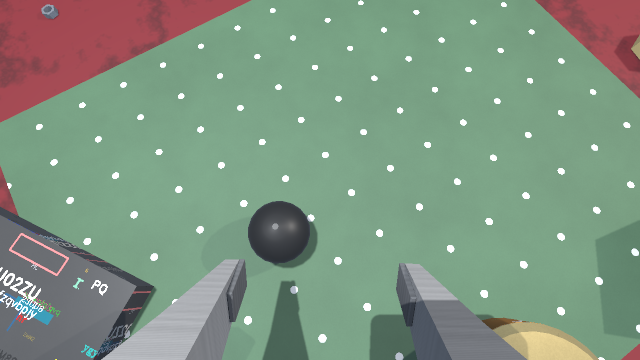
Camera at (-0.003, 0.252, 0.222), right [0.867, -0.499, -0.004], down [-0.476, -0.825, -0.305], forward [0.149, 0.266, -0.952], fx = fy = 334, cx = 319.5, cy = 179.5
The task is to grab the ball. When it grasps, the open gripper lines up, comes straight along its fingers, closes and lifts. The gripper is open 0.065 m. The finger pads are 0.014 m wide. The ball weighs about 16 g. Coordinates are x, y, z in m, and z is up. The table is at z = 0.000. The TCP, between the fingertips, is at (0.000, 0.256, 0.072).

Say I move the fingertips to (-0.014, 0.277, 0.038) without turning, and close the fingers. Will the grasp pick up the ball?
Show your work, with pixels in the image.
Open fingertips: (220, 252) and (340, 255)
Their height above the table: 0.038 m
Way in: clear.
Between the pads: nothing. They close 0.006 m short of it.
Answer: No.

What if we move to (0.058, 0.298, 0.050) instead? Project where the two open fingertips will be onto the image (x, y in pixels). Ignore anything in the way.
(316, 152) and (433, 154)

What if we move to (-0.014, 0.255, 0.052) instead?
(231, 290) and (366, 293)

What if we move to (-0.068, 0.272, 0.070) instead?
(85, 322) and (239, 326)

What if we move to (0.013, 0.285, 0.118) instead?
(213, 168) and (412, 172)
